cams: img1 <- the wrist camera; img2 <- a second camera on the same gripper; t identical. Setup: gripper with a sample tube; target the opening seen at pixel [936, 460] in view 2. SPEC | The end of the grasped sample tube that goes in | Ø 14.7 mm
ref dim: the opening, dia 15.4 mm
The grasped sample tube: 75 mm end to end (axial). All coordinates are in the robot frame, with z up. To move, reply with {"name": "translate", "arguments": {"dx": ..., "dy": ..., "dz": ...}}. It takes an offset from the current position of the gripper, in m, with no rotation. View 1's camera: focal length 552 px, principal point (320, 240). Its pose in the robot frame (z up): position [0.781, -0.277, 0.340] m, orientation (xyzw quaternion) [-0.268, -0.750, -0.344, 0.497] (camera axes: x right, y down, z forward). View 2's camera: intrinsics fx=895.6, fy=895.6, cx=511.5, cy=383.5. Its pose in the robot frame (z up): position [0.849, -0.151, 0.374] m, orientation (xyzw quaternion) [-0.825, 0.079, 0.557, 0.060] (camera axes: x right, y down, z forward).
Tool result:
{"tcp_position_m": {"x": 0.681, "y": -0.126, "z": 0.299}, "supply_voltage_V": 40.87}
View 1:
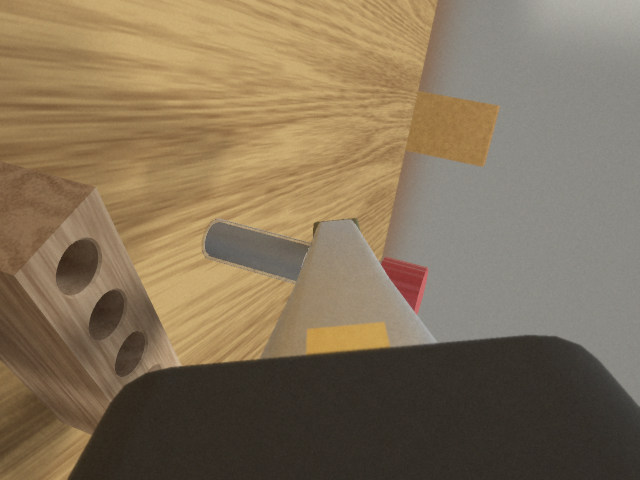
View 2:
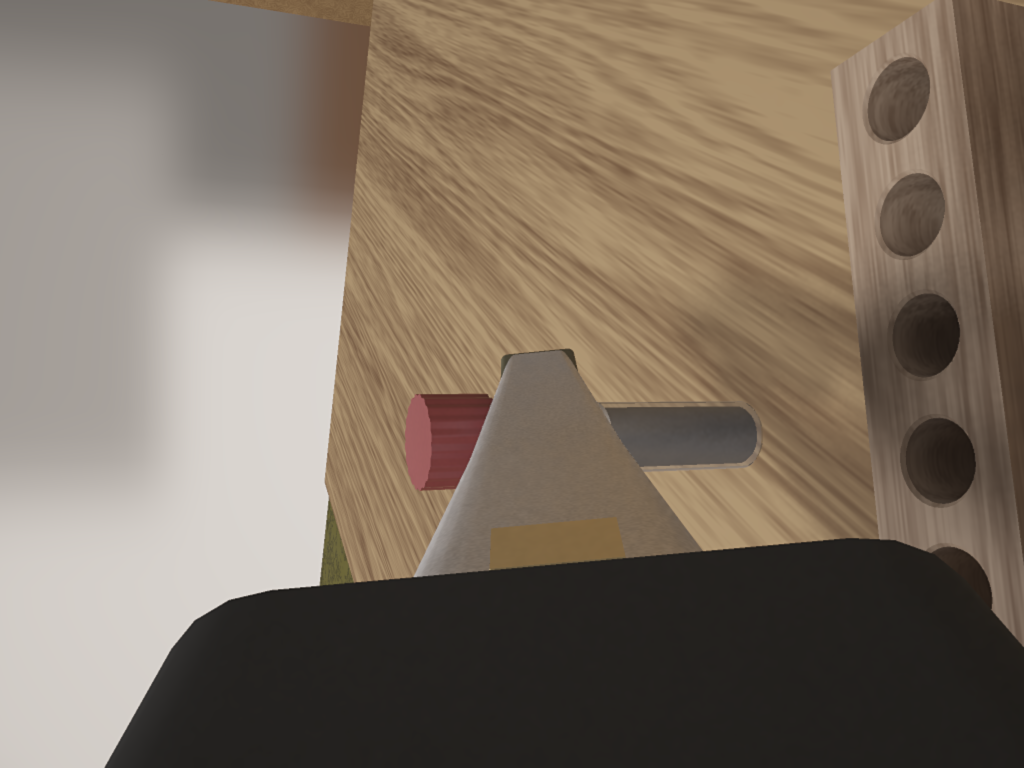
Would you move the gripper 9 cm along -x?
{"name": "translate", "arguments": {"dx": -0.090, "dy": 0.000, "dz": 0.000}}
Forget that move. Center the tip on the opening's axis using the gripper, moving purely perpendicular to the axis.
{"name": "translate", "arguments": {"dx": 0.043, "dy": -0.011, "dz": 0.000}}
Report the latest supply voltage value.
40.87 V
